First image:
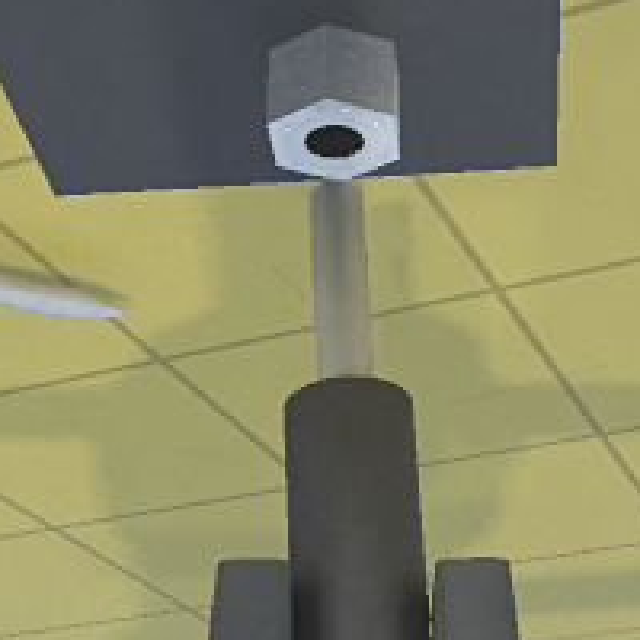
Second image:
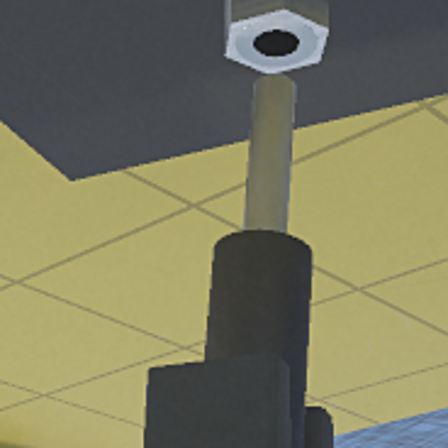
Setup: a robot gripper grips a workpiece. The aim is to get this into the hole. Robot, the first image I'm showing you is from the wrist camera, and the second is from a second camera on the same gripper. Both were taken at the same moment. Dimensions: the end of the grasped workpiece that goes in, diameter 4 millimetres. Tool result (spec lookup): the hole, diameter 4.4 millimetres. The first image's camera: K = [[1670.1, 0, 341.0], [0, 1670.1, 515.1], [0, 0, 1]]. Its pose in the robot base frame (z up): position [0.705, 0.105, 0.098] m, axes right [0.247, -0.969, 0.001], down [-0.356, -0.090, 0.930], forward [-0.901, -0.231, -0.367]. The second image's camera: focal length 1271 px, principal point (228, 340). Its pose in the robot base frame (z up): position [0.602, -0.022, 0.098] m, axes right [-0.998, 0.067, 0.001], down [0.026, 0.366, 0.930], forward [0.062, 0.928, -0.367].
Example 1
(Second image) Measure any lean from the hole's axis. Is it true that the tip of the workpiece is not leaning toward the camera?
Yes

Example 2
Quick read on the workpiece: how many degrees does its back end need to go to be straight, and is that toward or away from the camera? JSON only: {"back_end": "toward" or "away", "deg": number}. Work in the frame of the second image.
{"back_end": "away", "deg": 2}

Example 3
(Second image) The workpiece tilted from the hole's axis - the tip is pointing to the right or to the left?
Right
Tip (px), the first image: (335, 190)
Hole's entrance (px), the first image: (334, 141)
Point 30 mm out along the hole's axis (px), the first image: (334, 522)
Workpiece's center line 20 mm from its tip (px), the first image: (349, 434)
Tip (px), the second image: (275, 81)
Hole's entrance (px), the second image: (276, 43)
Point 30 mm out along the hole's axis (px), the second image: (281, 337)
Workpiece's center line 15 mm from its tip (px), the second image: (265, 223)
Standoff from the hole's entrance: 4 mm
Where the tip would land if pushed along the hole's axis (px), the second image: (274, 43)
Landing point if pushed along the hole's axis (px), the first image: (335, 140)

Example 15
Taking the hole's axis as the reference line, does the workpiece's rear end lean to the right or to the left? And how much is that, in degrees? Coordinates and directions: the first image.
3° right

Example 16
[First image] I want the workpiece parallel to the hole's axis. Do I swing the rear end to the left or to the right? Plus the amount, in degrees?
3° left

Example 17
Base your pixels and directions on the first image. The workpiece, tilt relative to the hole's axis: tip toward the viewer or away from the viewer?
Away

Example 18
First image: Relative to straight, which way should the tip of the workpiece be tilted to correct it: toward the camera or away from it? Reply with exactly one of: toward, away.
toward
